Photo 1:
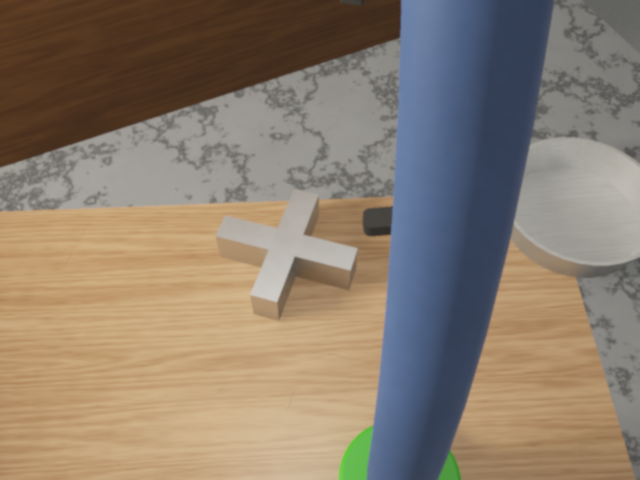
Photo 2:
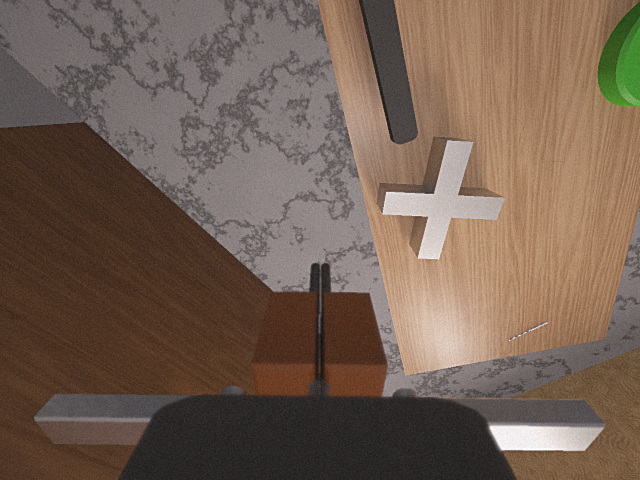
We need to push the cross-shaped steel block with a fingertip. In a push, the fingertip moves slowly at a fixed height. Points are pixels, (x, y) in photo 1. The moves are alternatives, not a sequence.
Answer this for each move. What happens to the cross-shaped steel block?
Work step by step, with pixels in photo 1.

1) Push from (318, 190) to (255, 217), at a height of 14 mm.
Center of mass: (286, 252)
Looking along the push, its line passes 51 mm right of the center of mass.
Pushing on the right turns it counterclockwise.
Answer: It slides, and turns counterclockwise by about 30° (seen from above).

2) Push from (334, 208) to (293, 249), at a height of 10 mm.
Center of mass: (286, 252)
Looking along the push, its line passes 1 mm right of the center of mass.
The fingertip meets that side 68° from head-on, so it slides along it, and the force ends up right of the center of mass.
That turns it counterclockwise.
Answer: It slides, and turns counterclockwise by about 10° (seen from above).
